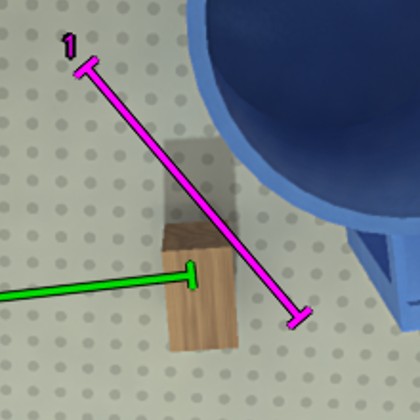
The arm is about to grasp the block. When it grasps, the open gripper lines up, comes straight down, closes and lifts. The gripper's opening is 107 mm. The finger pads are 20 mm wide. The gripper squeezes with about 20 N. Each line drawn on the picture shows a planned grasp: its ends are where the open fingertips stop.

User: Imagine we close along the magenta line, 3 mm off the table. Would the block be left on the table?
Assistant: Yes.
